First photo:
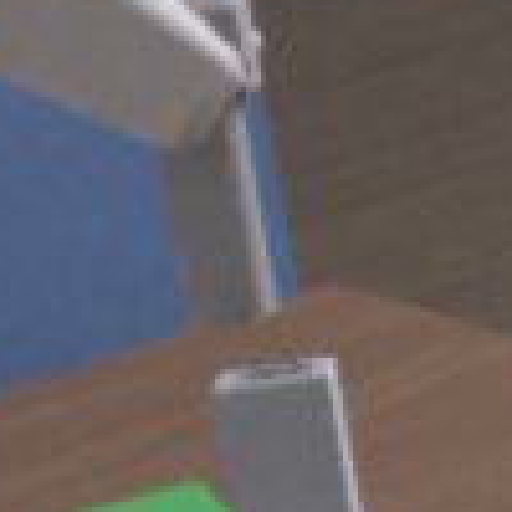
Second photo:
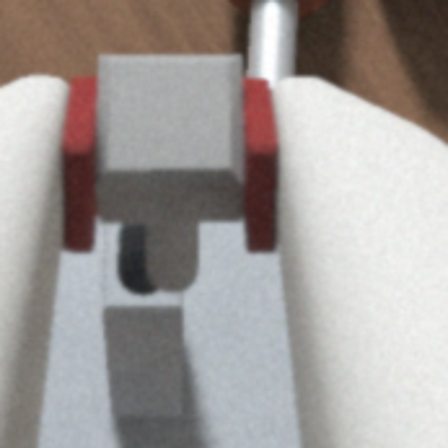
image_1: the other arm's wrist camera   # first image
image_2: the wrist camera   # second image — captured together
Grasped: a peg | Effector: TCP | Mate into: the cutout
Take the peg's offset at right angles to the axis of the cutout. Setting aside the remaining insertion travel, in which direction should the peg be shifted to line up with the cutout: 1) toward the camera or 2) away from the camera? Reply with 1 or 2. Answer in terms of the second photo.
2
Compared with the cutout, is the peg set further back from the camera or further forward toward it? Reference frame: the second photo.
Further forward
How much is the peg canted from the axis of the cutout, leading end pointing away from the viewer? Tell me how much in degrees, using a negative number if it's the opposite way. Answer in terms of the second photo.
-0.1
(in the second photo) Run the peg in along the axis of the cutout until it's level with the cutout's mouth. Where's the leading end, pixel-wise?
[172, 276]
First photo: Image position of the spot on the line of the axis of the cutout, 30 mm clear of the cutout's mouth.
[210, 40]
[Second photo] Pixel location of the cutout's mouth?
[143, 254]
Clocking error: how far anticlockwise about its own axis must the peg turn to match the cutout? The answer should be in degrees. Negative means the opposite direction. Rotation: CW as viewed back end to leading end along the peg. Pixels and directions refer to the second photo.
0.0
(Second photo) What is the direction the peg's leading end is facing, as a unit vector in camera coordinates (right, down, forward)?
[-0.01, 0.44, 0.90]
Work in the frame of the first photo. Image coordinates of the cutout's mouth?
[272, 372]
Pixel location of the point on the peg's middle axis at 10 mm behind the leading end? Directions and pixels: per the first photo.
[213, 209]
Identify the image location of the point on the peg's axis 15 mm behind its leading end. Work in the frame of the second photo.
[171, 184]
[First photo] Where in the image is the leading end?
[234, 320]
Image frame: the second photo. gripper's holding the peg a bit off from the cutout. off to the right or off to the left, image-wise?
to the right
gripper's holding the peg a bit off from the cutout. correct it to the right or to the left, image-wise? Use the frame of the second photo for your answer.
to the left
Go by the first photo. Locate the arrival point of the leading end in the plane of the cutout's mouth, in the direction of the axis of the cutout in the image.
[245, 382]
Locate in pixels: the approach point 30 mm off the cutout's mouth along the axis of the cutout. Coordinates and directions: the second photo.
[139, 111]
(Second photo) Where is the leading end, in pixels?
[172, 252]
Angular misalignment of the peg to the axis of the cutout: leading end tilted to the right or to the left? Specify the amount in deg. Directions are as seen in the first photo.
left, 0.2°
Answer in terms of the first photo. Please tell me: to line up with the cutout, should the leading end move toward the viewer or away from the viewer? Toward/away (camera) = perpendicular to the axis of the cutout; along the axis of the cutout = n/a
away
